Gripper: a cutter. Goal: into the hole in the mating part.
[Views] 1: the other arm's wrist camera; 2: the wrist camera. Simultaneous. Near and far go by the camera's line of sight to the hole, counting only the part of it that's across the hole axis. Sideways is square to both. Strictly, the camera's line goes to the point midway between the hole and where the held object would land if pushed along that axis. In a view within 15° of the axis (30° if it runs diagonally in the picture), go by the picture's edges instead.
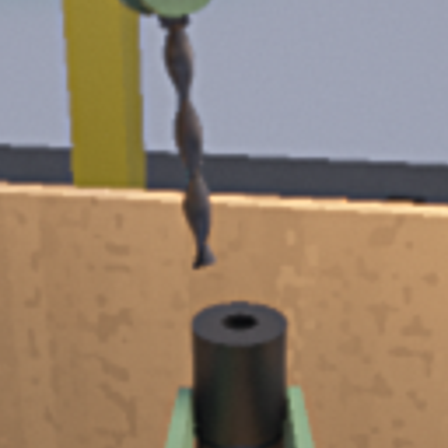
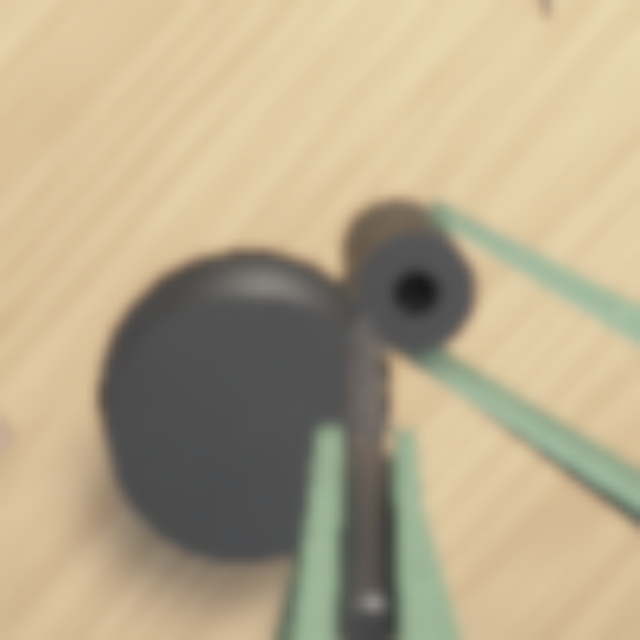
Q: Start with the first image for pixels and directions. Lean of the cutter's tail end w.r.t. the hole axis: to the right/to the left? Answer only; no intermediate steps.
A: left
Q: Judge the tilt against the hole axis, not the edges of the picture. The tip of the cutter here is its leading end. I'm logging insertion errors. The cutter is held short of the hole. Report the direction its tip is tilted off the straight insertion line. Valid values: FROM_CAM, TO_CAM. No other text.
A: TO_CAM
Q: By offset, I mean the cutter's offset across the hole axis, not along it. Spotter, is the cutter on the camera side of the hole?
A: No
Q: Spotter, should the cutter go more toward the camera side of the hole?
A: Yes
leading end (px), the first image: (204, 265)
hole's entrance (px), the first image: (239, 322)
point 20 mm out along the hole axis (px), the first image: (239, 206)
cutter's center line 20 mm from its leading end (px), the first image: (189, 147)
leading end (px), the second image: (368, 332)
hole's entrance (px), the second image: (416, 293)
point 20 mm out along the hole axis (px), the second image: (438, 335)
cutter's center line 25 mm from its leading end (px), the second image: (368, 410)
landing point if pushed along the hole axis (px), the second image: (362, 315)
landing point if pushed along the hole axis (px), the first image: (205, 310)
